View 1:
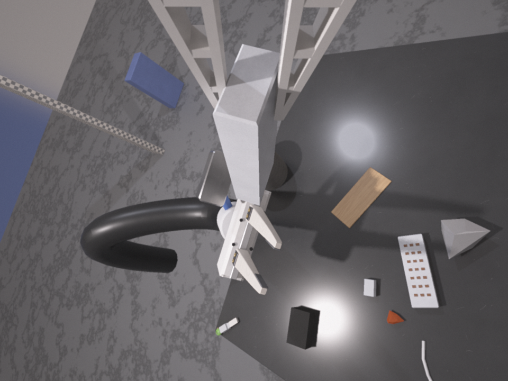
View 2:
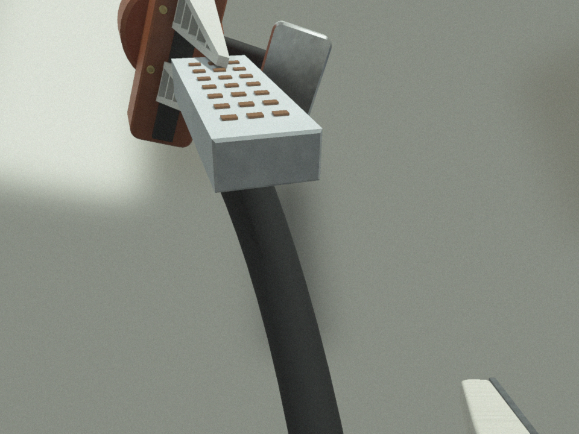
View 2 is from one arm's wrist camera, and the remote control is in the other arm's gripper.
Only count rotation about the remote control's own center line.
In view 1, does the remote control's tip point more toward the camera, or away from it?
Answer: away

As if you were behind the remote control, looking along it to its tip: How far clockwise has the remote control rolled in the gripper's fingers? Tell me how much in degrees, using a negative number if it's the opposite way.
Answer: 18

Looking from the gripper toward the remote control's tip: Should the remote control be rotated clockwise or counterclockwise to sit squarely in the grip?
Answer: counterclockwise
